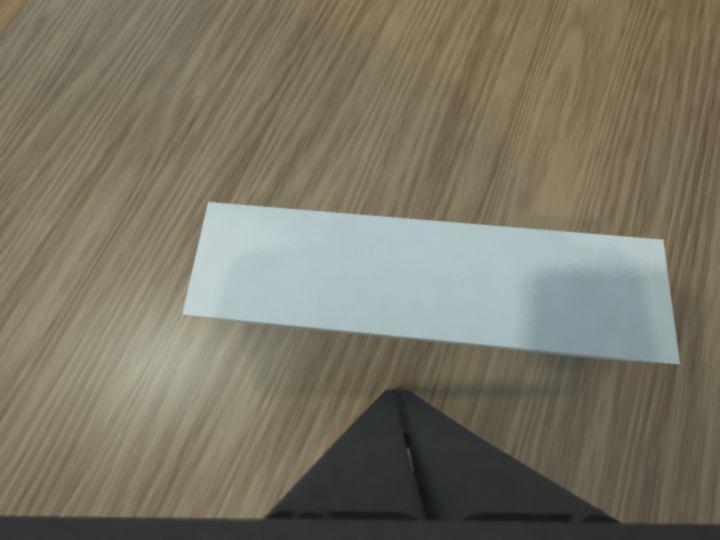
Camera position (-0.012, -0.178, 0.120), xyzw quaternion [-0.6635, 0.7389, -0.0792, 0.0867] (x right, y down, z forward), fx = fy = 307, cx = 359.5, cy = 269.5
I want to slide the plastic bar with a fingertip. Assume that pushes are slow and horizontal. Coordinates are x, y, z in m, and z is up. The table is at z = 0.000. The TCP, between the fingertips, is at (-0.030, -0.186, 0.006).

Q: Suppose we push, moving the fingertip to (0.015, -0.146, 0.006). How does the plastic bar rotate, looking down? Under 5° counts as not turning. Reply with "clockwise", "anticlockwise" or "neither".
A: clockwise
